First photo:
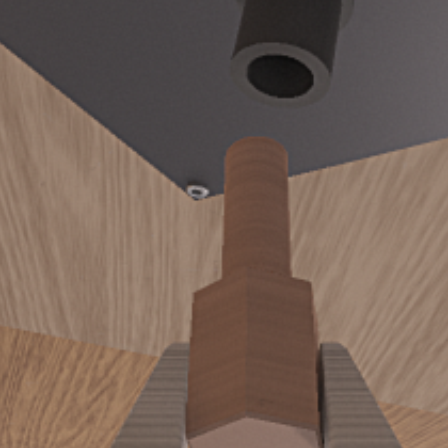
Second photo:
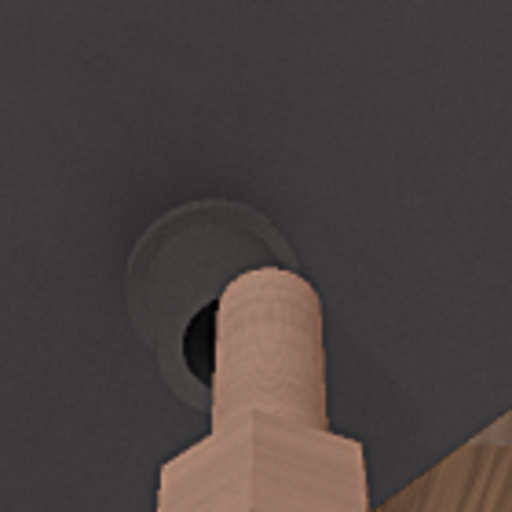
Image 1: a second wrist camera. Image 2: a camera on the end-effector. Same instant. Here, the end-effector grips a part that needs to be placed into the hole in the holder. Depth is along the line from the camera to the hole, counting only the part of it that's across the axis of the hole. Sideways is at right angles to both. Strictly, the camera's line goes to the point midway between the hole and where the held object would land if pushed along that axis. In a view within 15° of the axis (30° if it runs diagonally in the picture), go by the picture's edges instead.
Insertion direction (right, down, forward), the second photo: [-0.16, -0.27, 0.95]
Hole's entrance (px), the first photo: (279, 76)
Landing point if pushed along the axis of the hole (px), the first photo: (267, 103)
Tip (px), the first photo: (256, 158)
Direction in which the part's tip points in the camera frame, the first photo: [0.00, -0.69, 0.72]
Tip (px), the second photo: (269, 313)
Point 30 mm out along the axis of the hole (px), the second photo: (281, 469)
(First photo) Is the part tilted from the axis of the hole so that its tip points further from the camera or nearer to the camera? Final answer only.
Further
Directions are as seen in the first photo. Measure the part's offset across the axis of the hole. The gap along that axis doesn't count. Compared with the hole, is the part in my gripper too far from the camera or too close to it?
It's too far from the camera.
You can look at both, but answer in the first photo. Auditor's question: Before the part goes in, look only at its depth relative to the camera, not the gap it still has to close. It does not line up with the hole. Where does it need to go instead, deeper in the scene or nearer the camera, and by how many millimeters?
Nearer the camera, 8 mm
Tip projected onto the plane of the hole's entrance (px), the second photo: (252, 275)
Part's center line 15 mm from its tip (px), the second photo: (269, 400)
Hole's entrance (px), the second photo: (234, 344)
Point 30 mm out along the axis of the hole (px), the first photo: (249, 236)
